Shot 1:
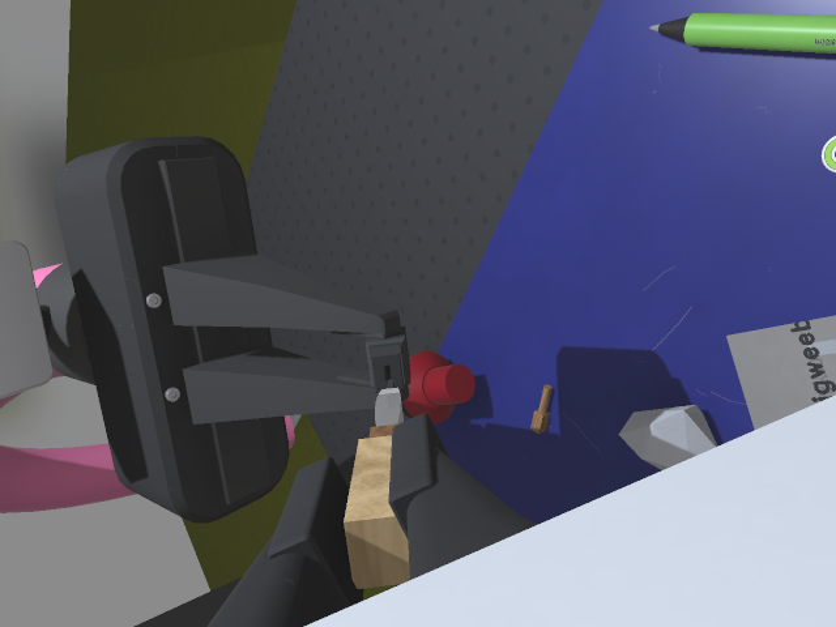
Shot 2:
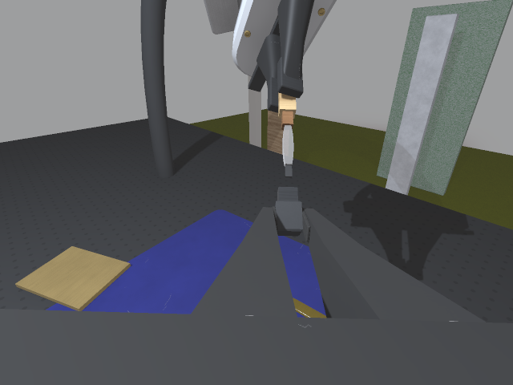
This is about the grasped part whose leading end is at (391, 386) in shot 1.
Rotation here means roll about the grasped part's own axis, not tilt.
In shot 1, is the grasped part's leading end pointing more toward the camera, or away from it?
Away
